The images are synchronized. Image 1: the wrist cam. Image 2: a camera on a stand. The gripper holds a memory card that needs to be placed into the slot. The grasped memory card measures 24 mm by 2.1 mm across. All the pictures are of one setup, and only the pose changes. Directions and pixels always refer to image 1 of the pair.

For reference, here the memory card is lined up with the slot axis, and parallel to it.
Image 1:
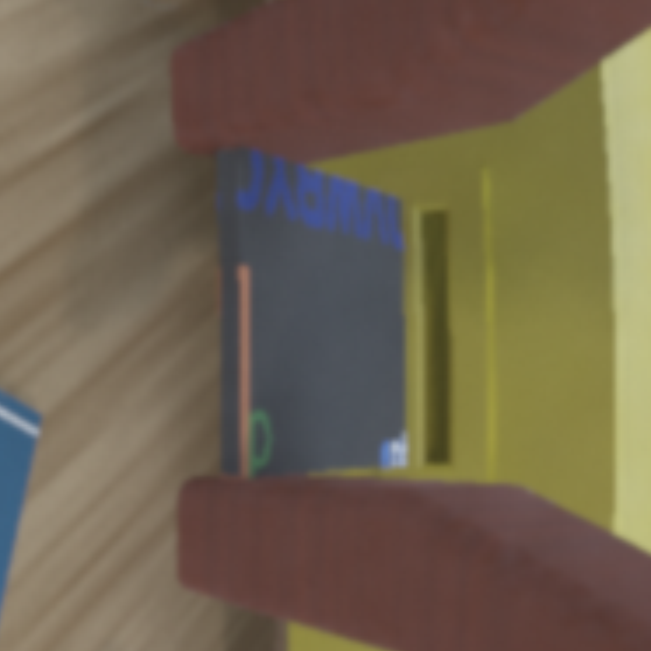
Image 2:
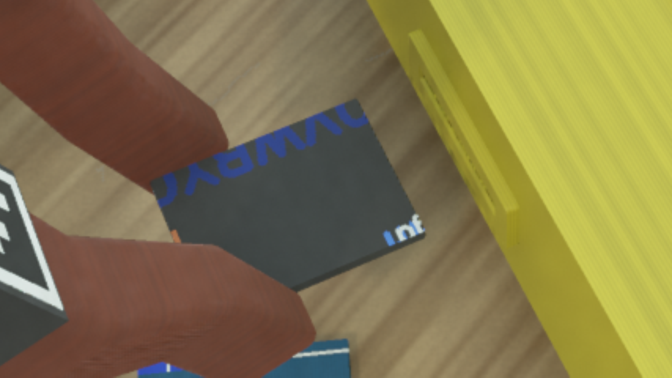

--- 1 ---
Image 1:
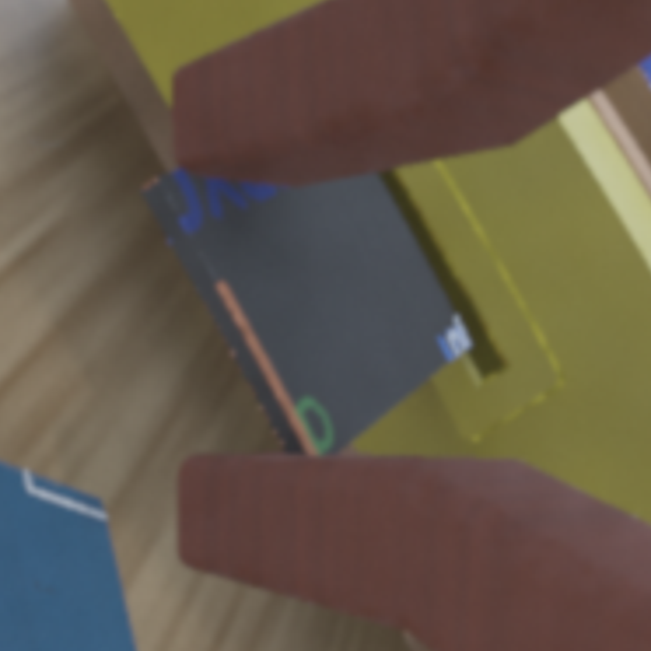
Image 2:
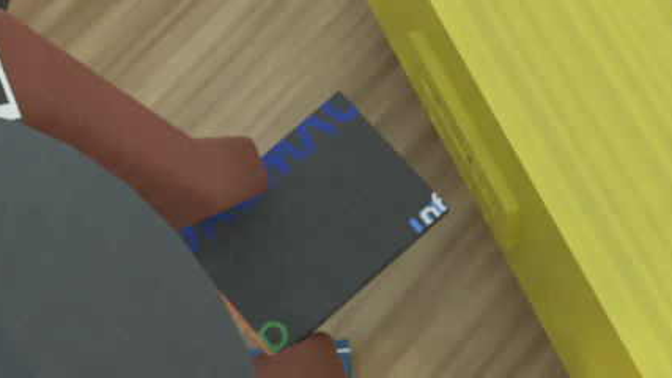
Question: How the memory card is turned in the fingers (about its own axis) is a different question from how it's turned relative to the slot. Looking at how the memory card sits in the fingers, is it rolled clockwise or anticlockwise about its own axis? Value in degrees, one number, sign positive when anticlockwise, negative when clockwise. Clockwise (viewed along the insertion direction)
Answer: 23
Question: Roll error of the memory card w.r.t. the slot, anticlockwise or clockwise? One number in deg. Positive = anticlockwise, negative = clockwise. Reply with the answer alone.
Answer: -7
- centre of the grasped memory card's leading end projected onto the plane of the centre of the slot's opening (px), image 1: (432, 240)

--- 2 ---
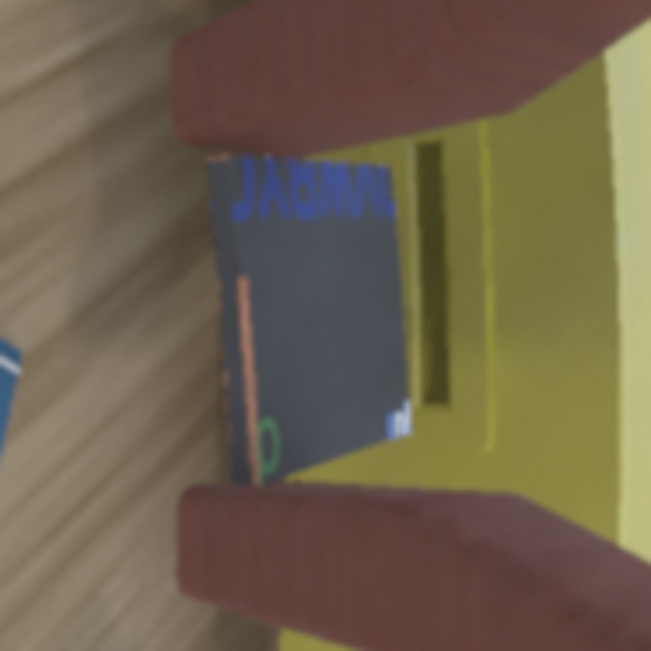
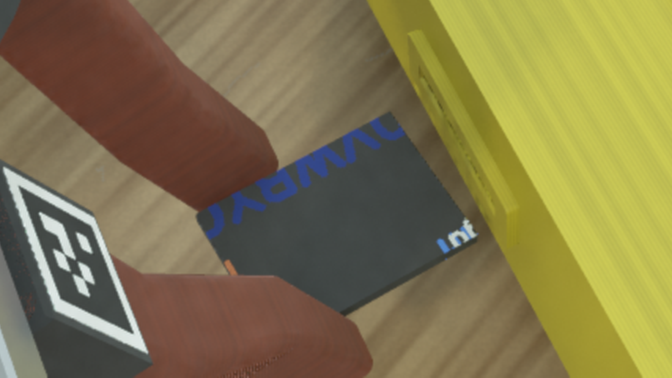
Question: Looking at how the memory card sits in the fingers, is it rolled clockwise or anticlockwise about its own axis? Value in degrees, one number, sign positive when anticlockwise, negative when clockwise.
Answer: 1
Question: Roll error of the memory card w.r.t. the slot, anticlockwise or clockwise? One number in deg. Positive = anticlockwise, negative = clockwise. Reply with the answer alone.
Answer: 0
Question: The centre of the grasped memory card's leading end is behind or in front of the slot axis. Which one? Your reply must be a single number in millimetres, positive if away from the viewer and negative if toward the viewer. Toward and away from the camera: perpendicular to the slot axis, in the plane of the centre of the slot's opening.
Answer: 1
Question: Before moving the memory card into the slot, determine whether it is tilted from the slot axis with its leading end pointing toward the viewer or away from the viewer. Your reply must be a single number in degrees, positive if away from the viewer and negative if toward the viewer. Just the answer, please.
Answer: 2
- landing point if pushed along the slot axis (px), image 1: (412, 303)

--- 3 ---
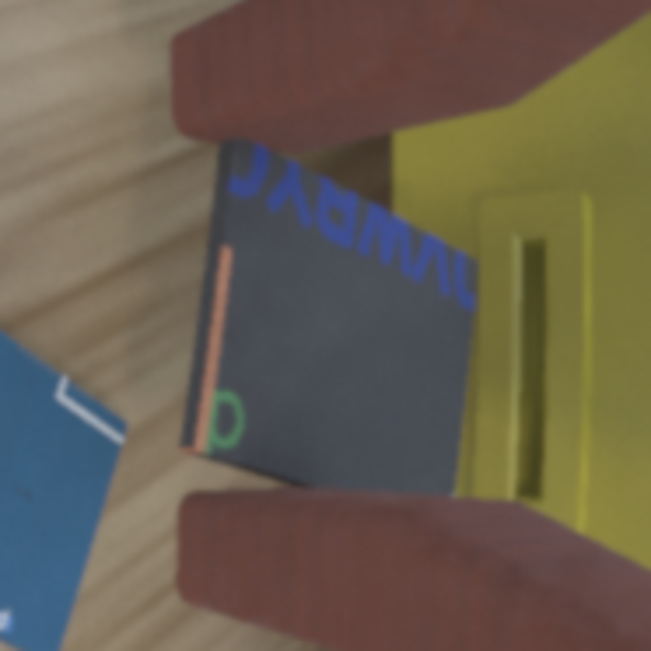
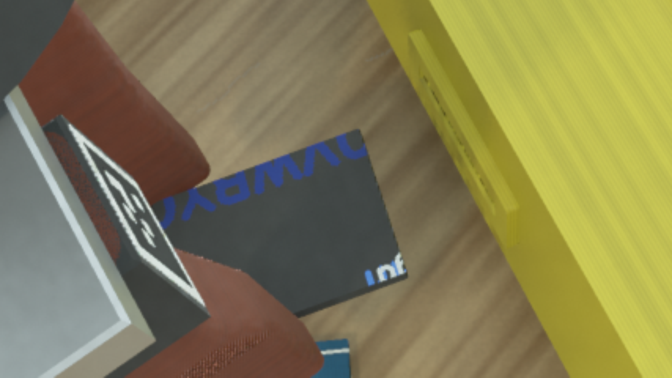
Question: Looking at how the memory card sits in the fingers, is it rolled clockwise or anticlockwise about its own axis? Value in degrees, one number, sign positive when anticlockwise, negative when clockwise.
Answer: 2
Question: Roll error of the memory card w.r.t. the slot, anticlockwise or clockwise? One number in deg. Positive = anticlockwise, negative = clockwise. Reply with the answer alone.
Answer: 0
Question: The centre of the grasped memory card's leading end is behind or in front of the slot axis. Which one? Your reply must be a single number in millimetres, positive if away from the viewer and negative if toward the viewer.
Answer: 0
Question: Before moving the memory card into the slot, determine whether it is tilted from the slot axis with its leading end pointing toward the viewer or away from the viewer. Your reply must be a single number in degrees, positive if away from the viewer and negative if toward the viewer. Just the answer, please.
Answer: -11
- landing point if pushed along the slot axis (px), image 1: (517, 409)
